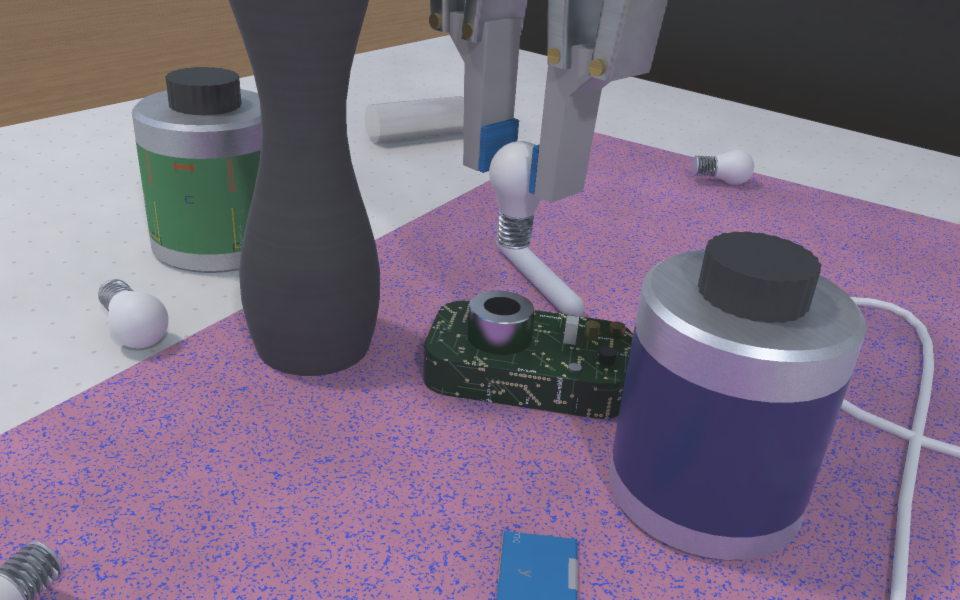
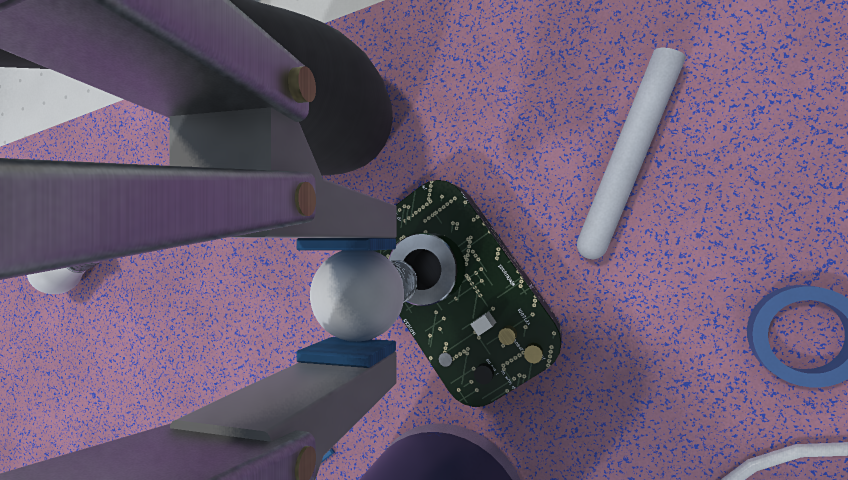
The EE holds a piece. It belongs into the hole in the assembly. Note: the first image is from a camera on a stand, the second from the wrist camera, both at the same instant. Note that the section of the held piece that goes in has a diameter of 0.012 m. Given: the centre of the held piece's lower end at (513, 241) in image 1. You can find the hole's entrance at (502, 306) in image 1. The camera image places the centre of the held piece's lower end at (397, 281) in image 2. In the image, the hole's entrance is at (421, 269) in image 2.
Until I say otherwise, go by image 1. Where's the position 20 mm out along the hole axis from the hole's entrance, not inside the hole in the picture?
(506, 255)
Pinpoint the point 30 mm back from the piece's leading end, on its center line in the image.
(522, 159)
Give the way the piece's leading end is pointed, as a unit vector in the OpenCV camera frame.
[-0.08, 0.85, 0.52]
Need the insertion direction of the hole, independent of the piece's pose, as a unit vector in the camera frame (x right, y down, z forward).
[-0.07, 0.87, 0.50]
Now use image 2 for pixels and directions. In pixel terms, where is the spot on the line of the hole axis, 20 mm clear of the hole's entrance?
(400, 273)
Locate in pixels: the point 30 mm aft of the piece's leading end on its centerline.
(347, 297)
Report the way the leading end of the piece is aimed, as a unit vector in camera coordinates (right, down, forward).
[0.30, -0.03, 0.95]
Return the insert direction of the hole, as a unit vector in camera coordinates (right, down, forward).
[0.28, 0.00, 0.96]
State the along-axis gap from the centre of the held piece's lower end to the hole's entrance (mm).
26 mm
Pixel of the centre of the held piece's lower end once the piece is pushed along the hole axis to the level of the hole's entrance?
(424, 275)
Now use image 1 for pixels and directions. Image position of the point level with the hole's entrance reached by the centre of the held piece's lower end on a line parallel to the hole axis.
(507, 307)
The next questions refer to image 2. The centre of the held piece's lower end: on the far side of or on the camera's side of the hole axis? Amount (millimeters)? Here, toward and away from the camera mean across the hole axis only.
camera's side, 1 mm
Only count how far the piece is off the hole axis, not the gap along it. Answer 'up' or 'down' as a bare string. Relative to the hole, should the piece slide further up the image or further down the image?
up
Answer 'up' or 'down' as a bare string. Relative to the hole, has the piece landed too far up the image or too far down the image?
down
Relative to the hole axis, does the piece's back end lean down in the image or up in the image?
down
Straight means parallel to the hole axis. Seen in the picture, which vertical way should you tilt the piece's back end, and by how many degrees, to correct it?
Up, 2°
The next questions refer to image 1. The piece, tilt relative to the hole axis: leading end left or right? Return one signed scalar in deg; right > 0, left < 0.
-1
